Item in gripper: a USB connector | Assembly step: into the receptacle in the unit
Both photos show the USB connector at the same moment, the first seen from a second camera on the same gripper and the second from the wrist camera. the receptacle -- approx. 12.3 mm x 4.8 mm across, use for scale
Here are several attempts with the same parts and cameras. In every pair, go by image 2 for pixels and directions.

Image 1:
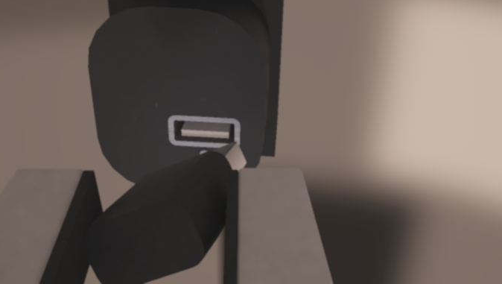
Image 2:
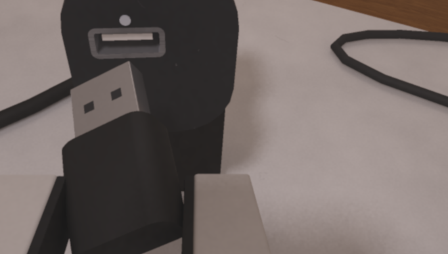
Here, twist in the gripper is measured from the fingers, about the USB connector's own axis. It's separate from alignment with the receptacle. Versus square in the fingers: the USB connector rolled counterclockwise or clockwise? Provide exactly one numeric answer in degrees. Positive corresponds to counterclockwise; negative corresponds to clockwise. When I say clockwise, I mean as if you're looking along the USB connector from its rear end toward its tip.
25
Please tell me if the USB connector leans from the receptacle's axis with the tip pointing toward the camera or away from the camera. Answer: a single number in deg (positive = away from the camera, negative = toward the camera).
-11
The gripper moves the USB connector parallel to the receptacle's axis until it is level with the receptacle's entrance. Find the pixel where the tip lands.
(109, 44)
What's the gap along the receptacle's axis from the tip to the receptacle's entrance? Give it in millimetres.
11 mm

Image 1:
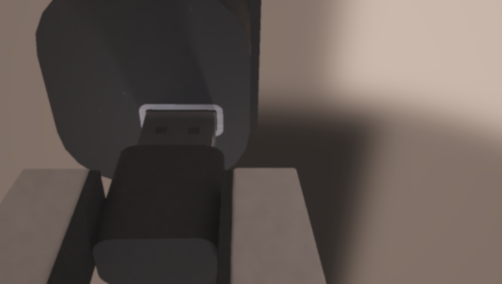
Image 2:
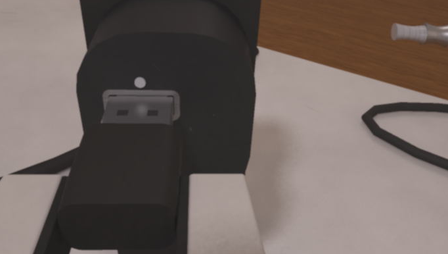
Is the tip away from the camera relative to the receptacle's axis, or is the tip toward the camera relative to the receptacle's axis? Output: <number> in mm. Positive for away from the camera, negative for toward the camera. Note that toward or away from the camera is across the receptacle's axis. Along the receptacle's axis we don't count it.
0
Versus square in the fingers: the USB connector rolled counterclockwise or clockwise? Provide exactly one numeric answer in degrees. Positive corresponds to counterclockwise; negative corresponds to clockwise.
0
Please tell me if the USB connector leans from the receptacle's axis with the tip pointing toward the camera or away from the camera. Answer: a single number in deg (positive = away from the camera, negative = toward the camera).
0
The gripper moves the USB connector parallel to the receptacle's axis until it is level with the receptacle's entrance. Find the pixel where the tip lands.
(142, 105)
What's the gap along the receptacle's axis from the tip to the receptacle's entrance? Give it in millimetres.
0 mm

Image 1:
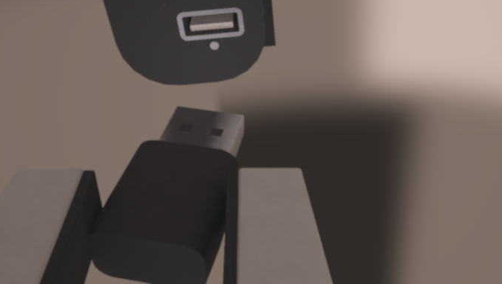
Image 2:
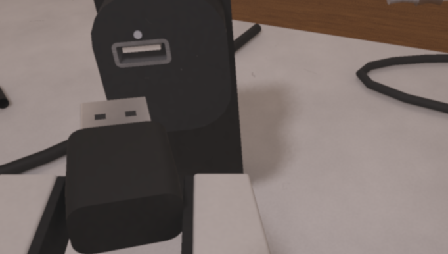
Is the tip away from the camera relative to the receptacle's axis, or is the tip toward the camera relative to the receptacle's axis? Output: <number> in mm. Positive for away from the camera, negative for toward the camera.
-3
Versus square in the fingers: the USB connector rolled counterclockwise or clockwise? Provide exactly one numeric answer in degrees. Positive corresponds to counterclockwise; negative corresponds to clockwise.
0
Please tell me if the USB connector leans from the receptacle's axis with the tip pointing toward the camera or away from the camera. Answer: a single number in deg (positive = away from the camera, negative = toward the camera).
5
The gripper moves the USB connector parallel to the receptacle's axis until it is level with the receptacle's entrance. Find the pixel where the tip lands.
(134, 40)
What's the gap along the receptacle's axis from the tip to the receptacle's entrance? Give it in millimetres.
31 mm

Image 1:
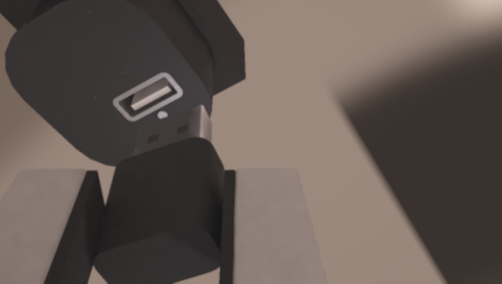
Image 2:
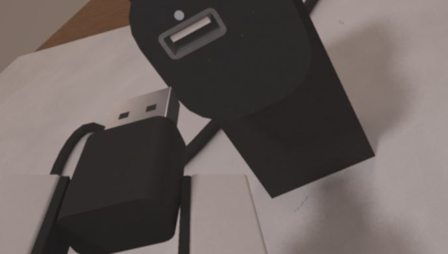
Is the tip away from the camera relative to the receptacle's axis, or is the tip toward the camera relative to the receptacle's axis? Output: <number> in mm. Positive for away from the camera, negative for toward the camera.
7
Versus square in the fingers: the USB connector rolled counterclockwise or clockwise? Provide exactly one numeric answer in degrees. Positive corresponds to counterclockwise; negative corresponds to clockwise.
21
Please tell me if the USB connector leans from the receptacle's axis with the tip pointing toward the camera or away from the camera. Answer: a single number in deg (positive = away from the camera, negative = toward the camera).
-1
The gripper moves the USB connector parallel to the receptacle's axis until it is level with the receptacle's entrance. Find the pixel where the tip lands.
(156, 58)
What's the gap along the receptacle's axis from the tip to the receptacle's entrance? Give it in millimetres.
18 mm

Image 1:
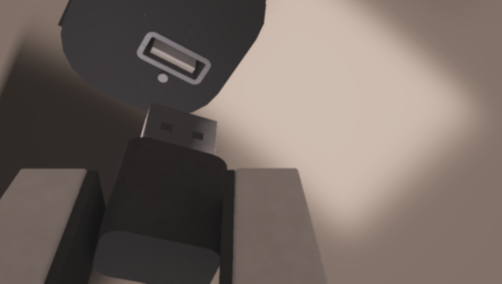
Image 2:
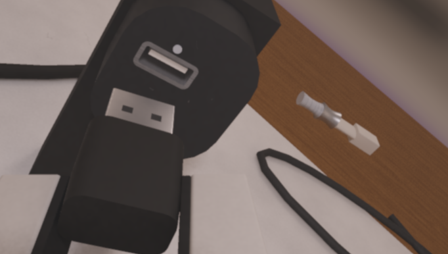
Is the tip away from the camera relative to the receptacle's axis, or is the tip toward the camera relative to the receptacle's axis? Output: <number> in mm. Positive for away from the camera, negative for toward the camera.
-1
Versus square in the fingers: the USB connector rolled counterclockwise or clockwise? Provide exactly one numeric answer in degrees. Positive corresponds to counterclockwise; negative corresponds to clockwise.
-20
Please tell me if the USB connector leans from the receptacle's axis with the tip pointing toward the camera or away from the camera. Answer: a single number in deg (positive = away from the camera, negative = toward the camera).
0
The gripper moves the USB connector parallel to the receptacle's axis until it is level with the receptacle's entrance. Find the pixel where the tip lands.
(151, 59)
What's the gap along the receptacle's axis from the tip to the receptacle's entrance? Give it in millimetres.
19 mm
